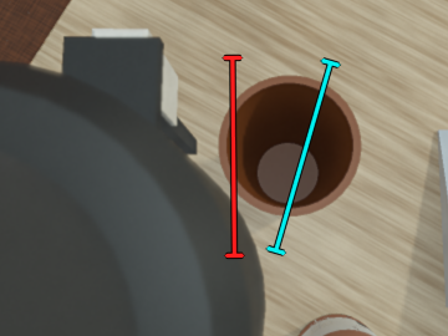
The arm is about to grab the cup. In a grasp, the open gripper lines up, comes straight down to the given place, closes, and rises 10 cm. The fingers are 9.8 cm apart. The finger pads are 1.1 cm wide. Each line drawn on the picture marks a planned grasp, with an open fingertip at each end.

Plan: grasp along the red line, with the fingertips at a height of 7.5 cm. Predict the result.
It slips out as the fingers close.
